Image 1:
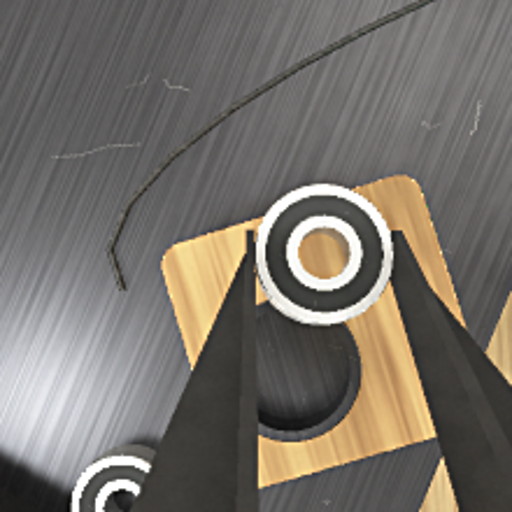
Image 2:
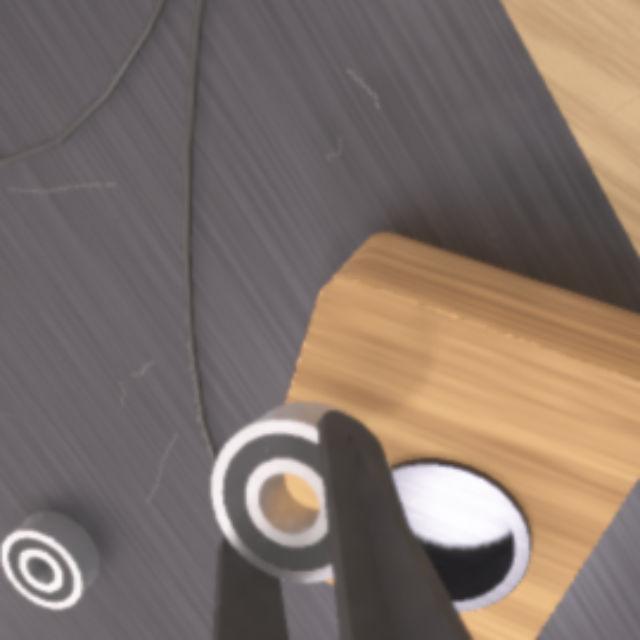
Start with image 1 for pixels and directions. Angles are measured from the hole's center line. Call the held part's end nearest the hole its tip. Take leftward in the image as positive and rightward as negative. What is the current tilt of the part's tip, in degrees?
5°
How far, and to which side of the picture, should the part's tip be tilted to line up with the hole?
5° to the right
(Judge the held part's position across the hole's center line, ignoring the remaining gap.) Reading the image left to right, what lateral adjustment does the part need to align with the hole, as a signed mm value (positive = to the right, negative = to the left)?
-8.7 mm
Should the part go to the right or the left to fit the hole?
It should go to the left.
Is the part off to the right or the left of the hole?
It's off to the right.
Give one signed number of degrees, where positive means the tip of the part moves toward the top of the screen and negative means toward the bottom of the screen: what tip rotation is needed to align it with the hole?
9
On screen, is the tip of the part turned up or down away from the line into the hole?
down
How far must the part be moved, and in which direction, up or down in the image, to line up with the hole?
33.5 mm down
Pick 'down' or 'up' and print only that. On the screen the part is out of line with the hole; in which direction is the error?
up
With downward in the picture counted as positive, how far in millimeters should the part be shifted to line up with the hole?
+33.5 mm
